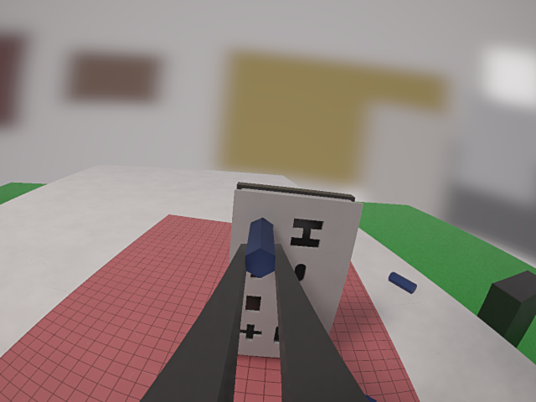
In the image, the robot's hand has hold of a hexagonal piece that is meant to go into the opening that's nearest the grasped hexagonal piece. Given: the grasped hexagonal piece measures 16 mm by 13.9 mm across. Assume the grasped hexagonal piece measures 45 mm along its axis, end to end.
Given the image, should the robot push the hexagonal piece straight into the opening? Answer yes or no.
No. Twist the hexagonal piece 6° clockwise, as seen from its rear end. Then slide it straight in.
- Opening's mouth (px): (261, 229)
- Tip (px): (261, 230)
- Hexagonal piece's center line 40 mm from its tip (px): (260, 259)
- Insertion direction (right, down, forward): [0.00, -0.25, 0.97]
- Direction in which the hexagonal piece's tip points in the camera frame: [0.00, -0.25, 0.97]
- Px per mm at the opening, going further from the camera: 1.5
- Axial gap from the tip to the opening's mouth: 0.2 mm
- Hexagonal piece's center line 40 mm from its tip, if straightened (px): (260, 259)
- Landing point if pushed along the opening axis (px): (261, 229)
